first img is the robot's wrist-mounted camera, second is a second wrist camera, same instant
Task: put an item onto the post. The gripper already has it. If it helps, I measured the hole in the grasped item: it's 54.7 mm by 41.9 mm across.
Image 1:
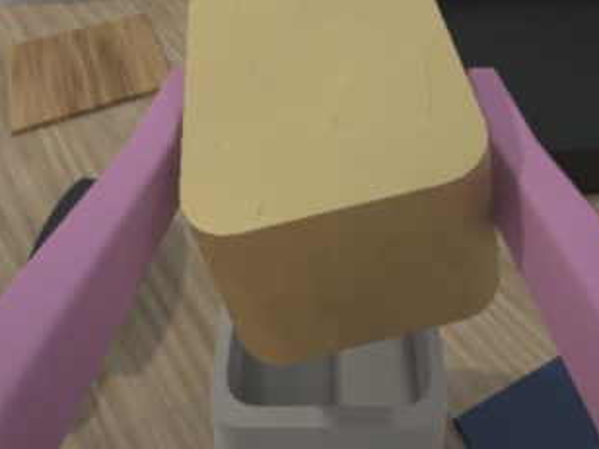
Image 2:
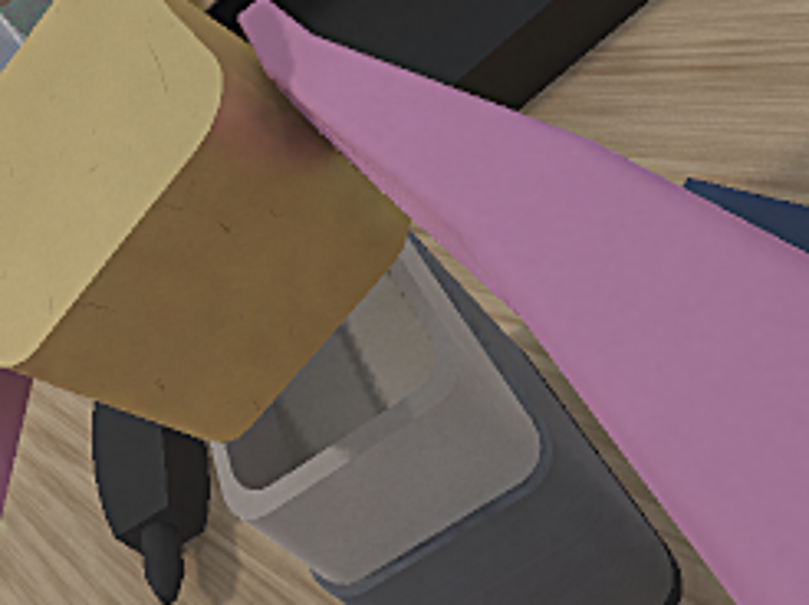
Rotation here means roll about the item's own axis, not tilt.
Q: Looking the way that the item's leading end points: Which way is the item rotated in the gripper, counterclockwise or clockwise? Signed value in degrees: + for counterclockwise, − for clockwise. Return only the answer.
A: 8

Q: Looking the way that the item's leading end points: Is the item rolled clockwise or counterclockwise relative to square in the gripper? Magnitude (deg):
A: 8° counterclockwise
